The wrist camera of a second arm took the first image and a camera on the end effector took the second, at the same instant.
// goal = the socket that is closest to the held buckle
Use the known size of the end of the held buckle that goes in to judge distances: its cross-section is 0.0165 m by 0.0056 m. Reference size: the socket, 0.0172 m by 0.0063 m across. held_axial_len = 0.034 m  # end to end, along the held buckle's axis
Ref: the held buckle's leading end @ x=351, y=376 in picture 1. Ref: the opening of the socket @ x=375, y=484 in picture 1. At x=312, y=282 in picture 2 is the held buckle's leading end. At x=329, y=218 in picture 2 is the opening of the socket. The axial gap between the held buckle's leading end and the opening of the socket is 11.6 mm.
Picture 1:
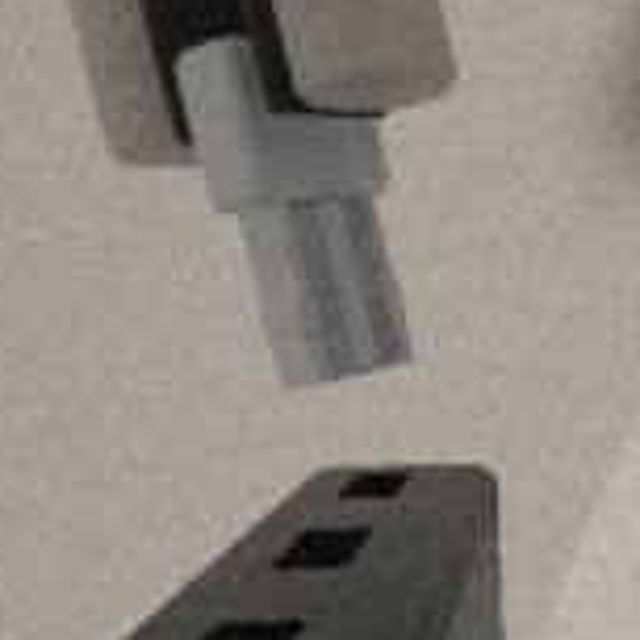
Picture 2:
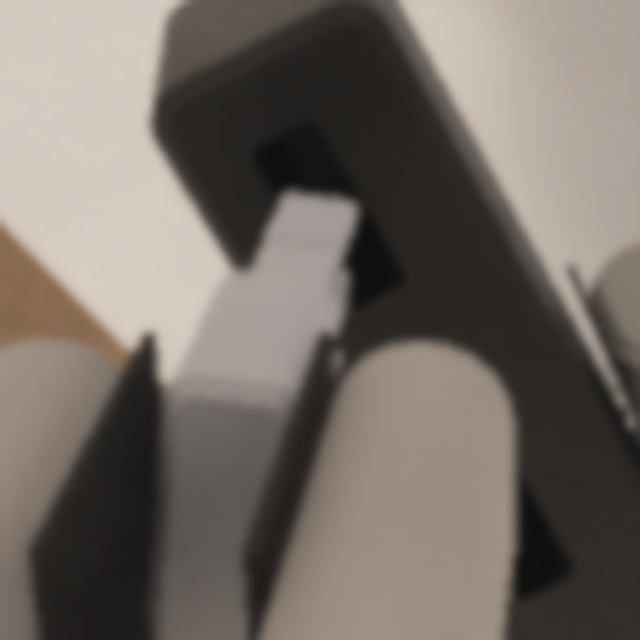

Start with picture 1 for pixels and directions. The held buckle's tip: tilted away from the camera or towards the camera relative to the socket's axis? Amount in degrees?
4° towards
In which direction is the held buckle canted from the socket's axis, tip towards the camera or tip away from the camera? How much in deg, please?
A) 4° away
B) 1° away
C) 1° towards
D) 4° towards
D
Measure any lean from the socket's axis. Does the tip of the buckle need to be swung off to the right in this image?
No.
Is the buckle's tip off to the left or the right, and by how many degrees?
The right, 11°
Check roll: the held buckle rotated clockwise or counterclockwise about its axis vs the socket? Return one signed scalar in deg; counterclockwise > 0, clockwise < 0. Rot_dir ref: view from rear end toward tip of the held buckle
-34
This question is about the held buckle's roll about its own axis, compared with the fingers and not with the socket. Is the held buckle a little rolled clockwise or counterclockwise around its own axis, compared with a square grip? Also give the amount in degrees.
8° clockwise
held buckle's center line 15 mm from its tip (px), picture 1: x=315, y=235
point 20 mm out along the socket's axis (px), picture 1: x=367, y=296
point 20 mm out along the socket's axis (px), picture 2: x=340, y=314
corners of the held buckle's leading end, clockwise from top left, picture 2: x=285, y=192, x=356, y=202, x=338, y=369, x=269, y=360
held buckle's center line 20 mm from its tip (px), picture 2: x=264, y=411
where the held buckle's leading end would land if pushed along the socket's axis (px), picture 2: x=308, y=228
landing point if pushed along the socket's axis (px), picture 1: x=356, y=485
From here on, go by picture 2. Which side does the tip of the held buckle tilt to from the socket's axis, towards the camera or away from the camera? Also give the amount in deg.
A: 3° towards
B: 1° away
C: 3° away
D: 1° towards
A
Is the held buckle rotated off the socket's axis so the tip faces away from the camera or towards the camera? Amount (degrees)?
3° towards
